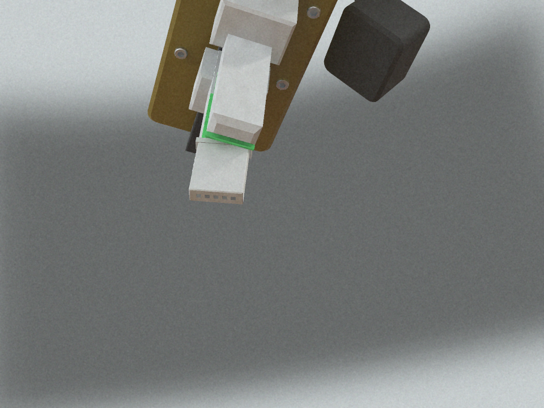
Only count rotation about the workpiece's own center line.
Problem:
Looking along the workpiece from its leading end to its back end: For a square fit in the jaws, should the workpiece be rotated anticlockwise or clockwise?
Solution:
Clockwise
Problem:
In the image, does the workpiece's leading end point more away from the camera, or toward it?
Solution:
Toward
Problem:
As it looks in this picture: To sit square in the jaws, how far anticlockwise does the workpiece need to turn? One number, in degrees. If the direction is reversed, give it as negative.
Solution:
-16
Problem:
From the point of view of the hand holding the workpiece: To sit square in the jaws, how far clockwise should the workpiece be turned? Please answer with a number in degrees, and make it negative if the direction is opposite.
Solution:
-16
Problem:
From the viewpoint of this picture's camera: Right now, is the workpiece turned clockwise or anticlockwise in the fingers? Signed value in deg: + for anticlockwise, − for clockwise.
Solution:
16
